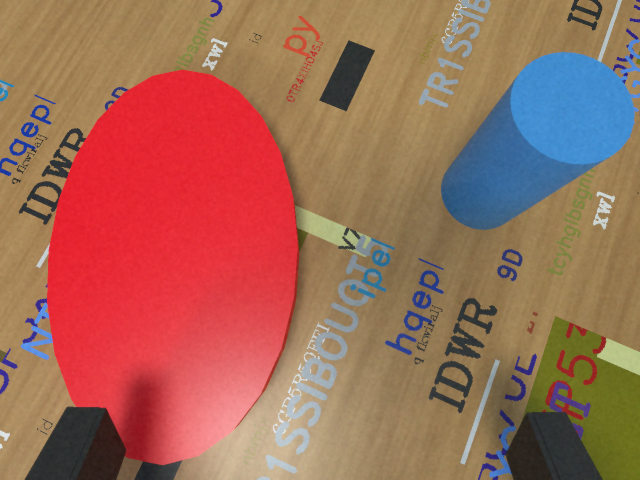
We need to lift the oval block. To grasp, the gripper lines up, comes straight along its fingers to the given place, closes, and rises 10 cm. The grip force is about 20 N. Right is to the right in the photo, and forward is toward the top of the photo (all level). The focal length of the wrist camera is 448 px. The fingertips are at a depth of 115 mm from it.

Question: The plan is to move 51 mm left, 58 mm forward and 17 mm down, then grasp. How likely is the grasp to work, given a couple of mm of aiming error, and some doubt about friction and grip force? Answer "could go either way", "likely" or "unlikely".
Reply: could go either way

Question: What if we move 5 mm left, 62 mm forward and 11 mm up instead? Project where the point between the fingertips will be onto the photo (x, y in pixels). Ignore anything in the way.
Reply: [298, 187]

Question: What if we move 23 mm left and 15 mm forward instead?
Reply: [229, 371]

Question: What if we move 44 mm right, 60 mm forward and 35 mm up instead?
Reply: [525, 160]

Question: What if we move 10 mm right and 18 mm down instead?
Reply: [349, 419]
